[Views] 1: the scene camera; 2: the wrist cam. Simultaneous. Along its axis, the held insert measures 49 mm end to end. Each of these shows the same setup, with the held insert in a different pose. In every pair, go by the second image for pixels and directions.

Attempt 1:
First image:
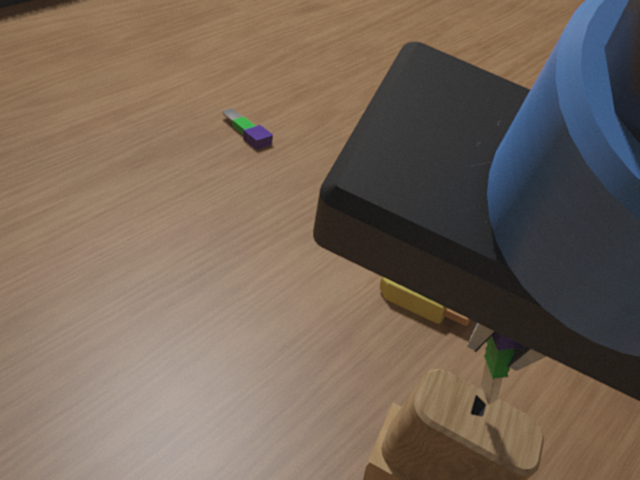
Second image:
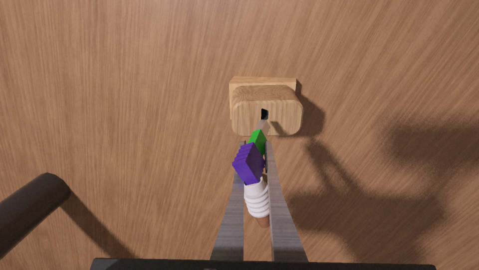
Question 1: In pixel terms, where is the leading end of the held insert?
(265, 124)

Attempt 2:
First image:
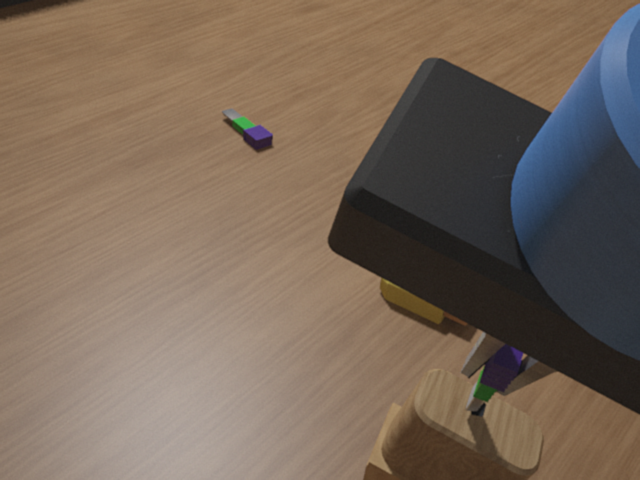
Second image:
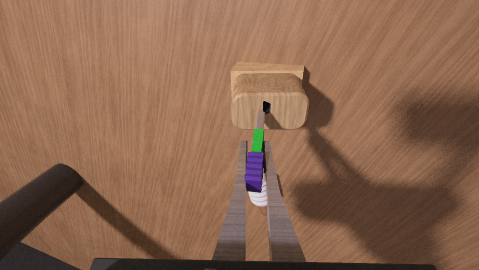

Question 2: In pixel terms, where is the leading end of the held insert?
(261, 114)
